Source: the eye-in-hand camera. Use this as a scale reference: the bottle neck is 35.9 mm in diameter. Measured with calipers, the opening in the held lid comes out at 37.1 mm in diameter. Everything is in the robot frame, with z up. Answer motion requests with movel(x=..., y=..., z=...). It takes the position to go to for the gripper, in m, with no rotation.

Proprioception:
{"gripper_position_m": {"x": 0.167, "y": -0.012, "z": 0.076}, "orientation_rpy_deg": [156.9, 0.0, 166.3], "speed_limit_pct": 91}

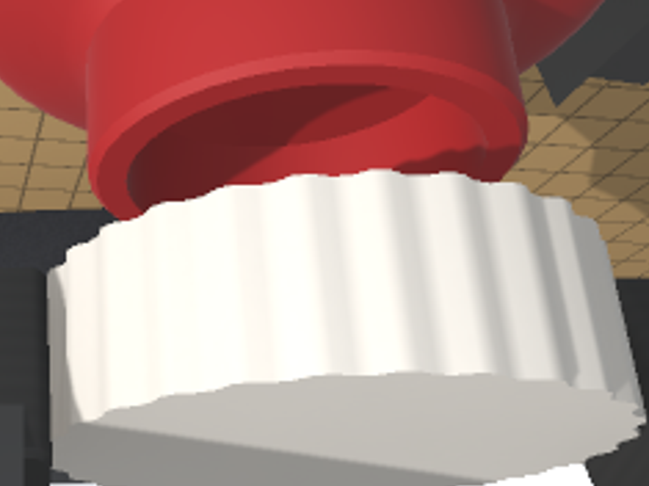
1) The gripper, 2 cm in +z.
movel(x=0.167, y=-0.012, z=0.096)
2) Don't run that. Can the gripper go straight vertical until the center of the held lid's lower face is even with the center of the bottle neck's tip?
movel(x=0.167, y=-0.012, z=0.066)
